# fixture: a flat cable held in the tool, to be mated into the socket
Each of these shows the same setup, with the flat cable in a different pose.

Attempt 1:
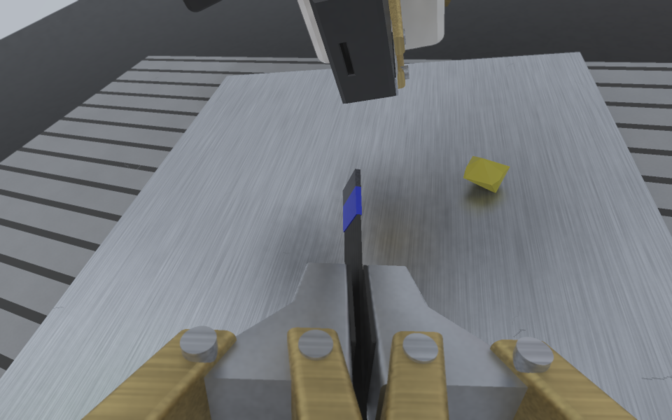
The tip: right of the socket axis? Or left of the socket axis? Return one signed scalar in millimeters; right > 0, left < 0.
+0.7

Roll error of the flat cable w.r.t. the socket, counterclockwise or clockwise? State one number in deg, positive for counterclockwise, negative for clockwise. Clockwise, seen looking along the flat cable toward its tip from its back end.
-28

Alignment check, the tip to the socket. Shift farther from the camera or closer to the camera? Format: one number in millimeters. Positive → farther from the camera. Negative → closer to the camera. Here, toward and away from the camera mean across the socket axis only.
-3.9

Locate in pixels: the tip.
(351, 180)

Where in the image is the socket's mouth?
(347, 60)

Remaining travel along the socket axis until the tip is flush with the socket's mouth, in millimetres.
30.4 mm

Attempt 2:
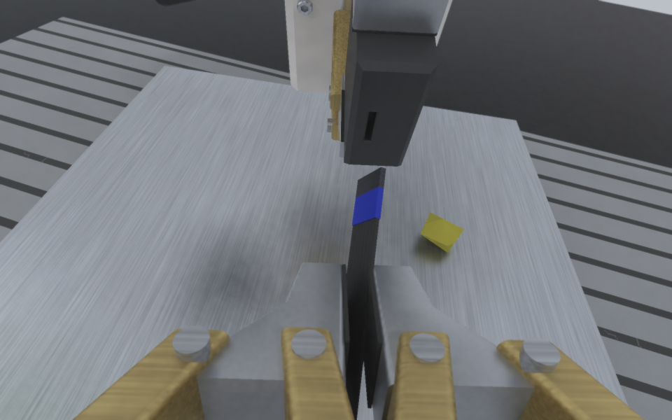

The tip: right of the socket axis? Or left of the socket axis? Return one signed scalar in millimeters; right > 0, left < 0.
0.0

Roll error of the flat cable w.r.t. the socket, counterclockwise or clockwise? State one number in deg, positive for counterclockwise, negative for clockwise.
-23

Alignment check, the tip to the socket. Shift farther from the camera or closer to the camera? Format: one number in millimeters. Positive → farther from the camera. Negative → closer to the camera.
+0.2

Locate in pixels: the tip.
(371, 174)

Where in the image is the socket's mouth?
(370, 127)

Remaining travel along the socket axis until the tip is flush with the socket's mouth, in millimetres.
11.7 mm

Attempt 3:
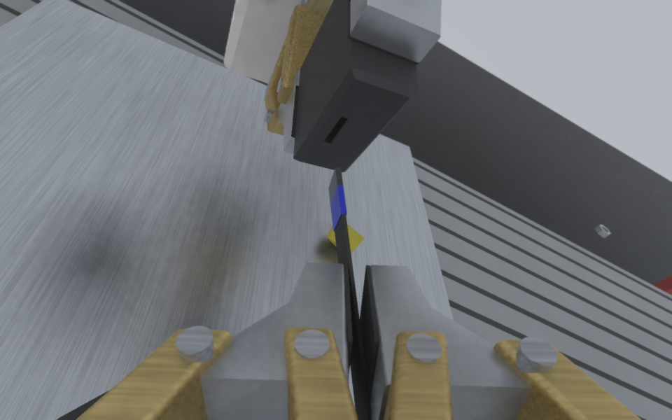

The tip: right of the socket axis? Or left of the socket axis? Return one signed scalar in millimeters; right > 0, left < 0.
0.0

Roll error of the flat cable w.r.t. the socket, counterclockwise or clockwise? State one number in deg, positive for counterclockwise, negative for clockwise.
+15

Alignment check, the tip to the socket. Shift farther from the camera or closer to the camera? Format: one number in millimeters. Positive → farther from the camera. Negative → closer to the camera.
0.0

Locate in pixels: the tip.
(334, 178)

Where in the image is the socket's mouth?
(335, 131)

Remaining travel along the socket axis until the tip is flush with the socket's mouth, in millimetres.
11.9 mm

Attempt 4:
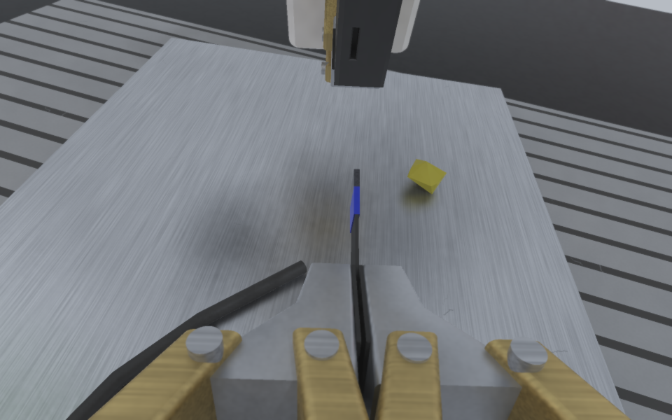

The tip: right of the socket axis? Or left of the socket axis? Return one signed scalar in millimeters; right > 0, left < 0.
0.0

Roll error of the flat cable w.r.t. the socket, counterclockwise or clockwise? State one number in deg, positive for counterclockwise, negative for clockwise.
0

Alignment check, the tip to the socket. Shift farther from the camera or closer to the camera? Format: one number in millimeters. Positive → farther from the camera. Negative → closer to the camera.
0.0

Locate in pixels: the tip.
(354, 180)

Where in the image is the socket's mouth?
(354, 44)

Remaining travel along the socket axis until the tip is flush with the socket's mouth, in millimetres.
40.3 mm

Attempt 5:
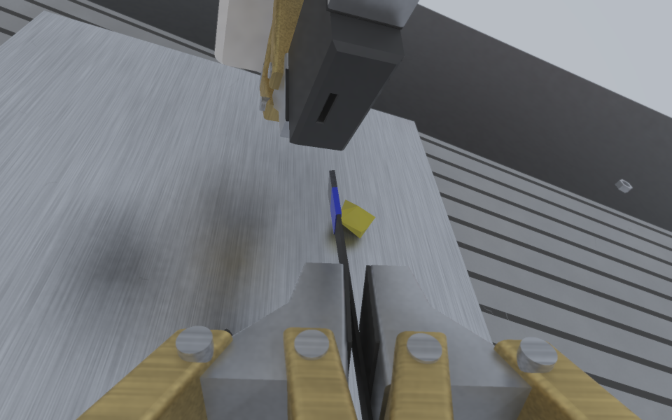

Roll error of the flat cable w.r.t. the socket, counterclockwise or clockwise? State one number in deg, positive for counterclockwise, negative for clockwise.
+16

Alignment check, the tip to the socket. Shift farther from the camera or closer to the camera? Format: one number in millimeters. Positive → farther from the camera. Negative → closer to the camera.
-4.6

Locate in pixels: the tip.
(331, 182)

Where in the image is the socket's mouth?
(326, 109)

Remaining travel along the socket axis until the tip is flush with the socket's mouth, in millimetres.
15.6 mm

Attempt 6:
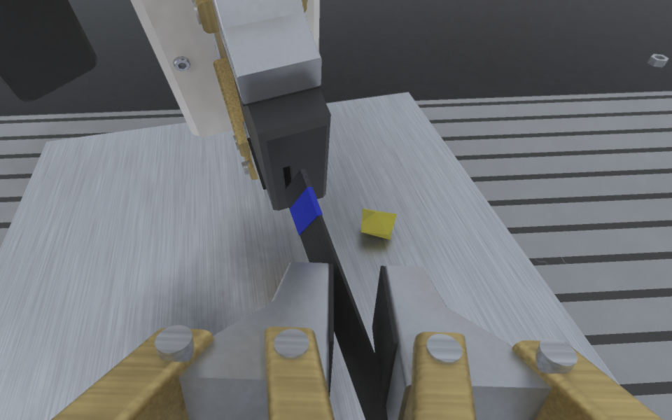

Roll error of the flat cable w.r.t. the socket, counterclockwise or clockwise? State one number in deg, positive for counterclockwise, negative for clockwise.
-23

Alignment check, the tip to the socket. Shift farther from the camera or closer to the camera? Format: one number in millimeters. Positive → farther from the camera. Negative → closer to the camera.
+7.8

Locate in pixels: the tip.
(293, 181)

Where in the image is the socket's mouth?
(288, 178)

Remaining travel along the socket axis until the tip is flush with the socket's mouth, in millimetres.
5.3 mm

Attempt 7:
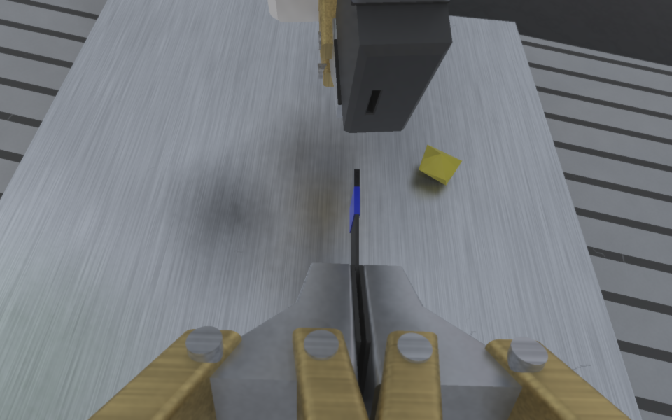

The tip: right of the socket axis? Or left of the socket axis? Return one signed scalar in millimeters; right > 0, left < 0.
-5.0

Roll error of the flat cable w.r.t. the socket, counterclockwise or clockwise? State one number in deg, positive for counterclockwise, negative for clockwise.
-1

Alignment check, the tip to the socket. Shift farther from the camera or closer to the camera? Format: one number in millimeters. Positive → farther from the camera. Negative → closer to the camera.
-8.4

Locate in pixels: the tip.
(354, 180)

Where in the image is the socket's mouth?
(373, 103)

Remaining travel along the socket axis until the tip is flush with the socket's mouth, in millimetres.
13.1 mm

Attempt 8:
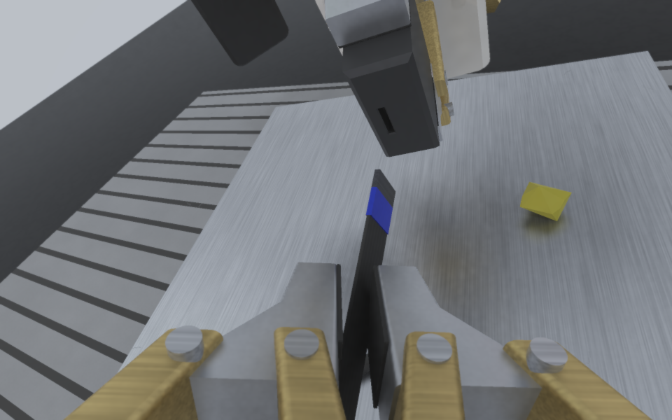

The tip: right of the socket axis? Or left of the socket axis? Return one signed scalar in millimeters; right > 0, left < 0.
-0.8

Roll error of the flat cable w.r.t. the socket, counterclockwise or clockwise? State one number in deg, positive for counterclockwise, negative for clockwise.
+5

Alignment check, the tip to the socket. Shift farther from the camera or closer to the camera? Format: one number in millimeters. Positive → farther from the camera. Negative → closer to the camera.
+4.2

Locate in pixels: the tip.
(385, 180)

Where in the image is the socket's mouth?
(386, 121)

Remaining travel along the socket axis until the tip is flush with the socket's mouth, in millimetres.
18.6 mm
